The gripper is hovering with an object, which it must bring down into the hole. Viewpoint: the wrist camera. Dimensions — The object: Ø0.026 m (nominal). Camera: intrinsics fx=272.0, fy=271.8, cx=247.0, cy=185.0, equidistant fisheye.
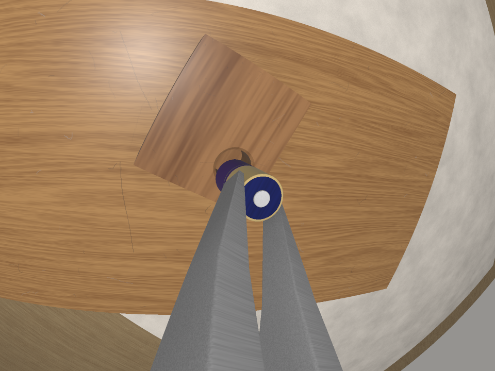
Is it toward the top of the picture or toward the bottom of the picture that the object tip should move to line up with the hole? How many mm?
3.3 mm up
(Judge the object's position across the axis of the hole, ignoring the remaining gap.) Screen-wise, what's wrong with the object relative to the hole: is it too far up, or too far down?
It's too far down on the screen.
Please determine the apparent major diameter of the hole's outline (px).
37
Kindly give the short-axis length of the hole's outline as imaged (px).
34
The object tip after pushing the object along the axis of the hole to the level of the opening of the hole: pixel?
(230, 172)
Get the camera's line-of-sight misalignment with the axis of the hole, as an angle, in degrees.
23
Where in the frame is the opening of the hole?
(234, 167)
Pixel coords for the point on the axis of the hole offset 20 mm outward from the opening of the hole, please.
(240, 177)
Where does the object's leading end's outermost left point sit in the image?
(215, 180)
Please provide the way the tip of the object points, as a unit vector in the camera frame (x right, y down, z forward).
[-0.33, -0.24, 0.91]
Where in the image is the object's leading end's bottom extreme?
(234, 195)
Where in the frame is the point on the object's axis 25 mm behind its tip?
(245, 186)
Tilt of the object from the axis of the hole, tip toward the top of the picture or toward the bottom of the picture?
Down
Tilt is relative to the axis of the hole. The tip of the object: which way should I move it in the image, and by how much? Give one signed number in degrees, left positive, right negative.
-4°
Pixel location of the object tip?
(233, 177)
